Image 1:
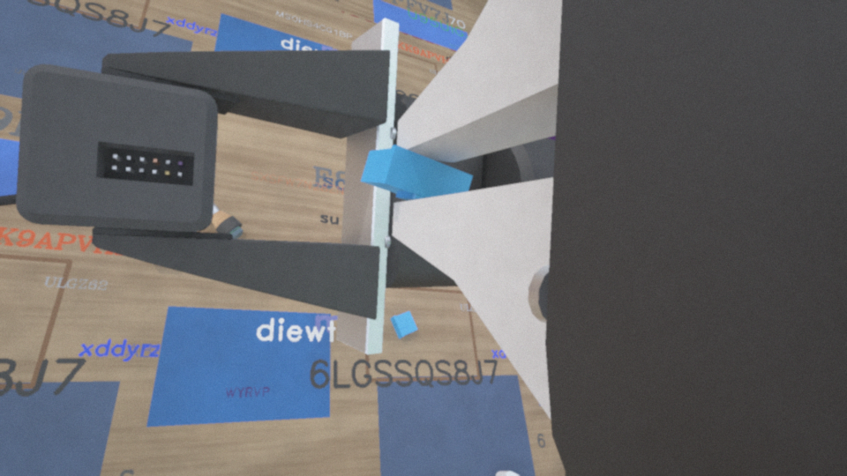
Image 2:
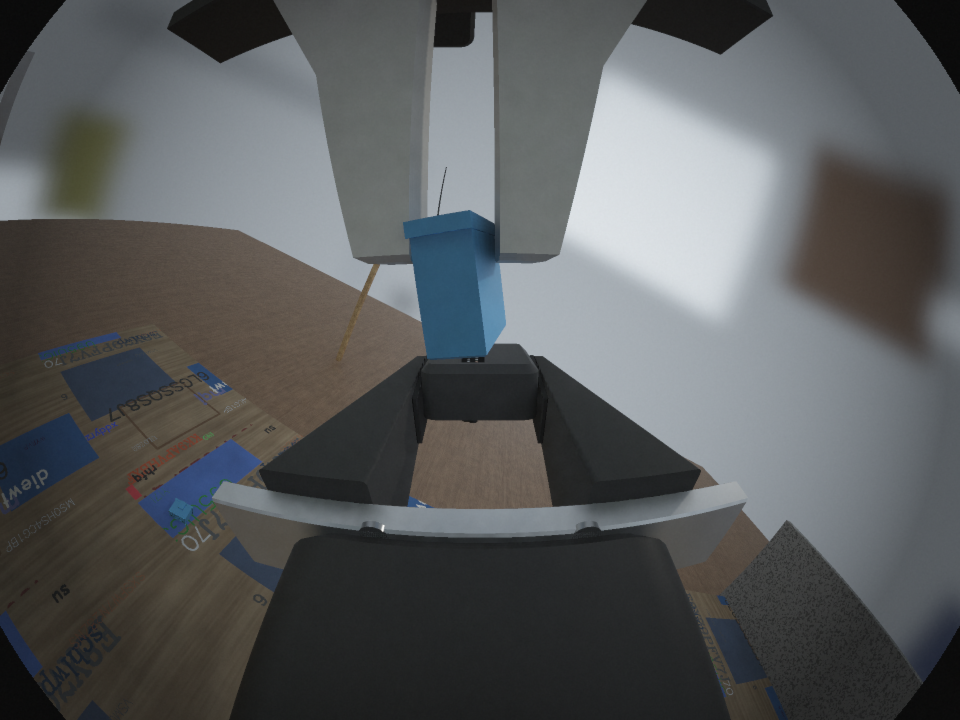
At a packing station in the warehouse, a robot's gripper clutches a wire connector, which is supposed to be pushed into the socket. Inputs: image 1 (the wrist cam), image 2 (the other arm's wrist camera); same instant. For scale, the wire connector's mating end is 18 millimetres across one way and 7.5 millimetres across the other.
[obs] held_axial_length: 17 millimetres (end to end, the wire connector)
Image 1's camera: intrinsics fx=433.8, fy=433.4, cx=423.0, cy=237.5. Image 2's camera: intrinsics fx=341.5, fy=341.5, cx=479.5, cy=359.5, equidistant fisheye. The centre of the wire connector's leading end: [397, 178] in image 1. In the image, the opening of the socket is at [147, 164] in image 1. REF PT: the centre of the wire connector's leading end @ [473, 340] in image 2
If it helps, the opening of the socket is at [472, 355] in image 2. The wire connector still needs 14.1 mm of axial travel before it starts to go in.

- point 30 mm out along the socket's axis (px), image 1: [118, 138]
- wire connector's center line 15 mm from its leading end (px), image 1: [426, 179]
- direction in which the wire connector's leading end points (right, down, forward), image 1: [-0.46, -0.14, 0.88]
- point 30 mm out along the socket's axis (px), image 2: [472, 257]
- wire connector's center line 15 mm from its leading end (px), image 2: [459, 237]
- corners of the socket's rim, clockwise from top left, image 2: [461, 349], [484, 349], [485, 362], [458, 362]
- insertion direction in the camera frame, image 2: [0.00, 0.97, 0.23]
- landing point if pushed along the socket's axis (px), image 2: [473, 429]
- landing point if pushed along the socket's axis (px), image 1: [379, 183]

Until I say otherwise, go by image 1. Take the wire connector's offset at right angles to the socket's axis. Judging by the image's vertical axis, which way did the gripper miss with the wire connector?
Down

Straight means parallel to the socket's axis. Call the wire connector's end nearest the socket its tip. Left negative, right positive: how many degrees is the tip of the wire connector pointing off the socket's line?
-3°

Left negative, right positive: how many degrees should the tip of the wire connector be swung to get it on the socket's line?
3°

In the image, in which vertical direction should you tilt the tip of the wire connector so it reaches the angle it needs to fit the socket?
Down

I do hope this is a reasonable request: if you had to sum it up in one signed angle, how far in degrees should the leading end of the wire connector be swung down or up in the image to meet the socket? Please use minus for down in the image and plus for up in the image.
-7°

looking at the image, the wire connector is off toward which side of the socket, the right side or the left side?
the right side

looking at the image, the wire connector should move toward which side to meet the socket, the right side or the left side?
the left side

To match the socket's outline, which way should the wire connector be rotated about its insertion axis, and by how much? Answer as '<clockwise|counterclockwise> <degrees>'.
counterclockwise 12

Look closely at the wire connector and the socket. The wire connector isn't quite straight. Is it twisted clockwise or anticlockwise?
clockwise

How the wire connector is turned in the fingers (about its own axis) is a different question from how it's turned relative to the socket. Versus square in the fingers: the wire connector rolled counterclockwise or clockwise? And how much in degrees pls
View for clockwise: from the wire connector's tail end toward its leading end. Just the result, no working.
clockwise, 12°

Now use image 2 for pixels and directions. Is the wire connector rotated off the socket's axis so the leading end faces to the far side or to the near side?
far side

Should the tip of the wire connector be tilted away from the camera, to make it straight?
No
